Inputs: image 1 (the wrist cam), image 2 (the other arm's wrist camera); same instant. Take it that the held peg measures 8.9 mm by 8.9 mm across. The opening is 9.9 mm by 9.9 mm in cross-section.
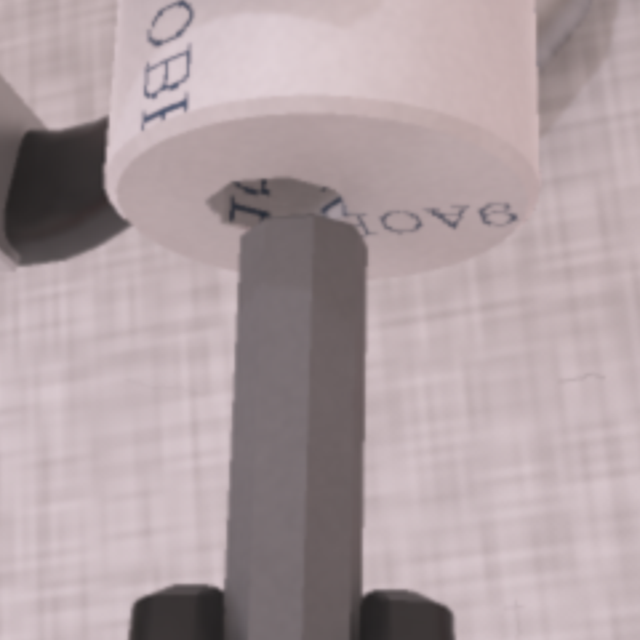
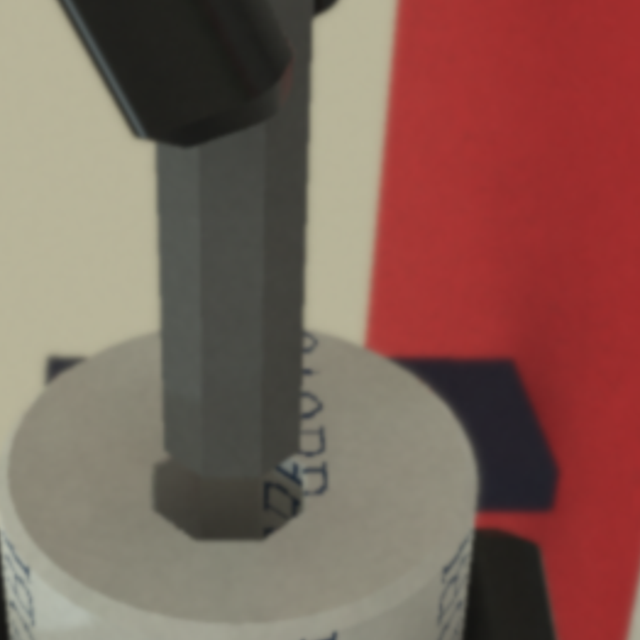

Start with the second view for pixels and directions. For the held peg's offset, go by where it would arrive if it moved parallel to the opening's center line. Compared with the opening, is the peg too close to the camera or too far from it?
Too far
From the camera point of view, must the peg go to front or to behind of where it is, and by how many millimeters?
To front, 2.1 mm
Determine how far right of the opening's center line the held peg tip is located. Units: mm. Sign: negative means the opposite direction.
0.2
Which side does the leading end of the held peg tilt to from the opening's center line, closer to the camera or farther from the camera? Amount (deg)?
0°
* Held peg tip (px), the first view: (304,236)
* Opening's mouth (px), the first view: (278,207)
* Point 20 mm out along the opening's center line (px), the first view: (268,464)
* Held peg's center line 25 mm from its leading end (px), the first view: (294,568)
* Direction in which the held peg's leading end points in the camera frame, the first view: [0.02, -0.93, 0.37]
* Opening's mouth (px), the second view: (229,486)
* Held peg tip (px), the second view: (232,437)
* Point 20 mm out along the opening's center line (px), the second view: (229,230)
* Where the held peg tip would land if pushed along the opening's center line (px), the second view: (232,465)
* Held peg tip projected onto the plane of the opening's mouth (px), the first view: (305,206)
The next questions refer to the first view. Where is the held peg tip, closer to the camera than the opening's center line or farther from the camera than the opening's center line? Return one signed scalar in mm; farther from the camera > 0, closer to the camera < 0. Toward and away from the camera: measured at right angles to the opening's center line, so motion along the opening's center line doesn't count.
-0.4
